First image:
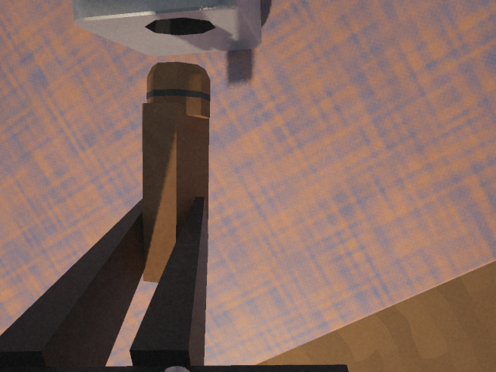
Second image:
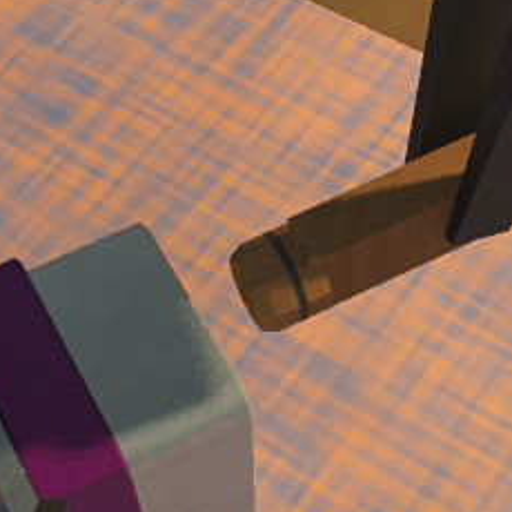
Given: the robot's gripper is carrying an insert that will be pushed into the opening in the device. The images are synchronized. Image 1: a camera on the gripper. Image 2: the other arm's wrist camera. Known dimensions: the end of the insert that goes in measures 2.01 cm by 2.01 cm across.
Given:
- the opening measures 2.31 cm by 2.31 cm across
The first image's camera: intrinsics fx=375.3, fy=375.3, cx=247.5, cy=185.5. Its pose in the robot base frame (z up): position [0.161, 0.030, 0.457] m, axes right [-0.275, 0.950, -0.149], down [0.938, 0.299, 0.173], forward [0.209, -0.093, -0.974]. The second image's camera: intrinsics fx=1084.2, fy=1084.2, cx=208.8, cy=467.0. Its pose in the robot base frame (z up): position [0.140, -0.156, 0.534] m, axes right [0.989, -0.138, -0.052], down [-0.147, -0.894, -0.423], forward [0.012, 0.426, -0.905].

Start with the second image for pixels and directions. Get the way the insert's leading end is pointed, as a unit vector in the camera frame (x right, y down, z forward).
[-0.91, 0.42, -0.05]
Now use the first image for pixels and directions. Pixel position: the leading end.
(178, 67)
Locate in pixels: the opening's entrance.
(180, 27)
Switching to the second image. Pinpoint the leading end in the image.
(245, 294)
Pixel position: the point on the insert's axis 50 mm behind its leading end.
(442, 204)
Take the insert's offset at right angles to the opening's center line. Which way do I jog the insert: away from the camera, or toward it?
away
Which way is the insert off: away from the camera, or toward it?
toward
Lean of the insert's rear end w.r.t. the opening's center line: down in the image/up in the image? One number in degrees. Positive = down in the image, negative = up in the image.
-0.1
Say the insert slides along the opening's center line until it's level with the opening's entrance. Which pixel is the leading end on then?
(188, 320)
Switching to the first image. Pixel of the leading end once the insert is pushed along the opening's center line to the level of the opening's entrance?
(175, 23)
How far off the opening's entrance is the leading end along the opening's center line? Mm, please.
14 mm
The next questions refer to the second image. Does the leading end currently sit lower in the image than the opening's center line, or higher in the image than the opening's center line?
Higher
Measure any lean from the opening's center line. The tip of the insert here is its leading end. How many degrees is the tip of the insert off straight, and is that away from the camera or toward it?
6.0°, away from the camera
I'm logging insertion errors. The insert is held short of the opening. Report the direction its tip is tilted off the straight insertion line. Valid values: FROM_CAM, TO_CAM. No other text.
FROM_CAM
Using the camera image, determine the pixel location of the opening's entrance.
(189, 331)
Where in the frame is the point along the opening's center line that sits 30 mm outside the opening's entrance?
(304, 279)
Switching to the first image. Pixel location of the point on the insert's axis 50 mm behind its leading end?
(178, 211)
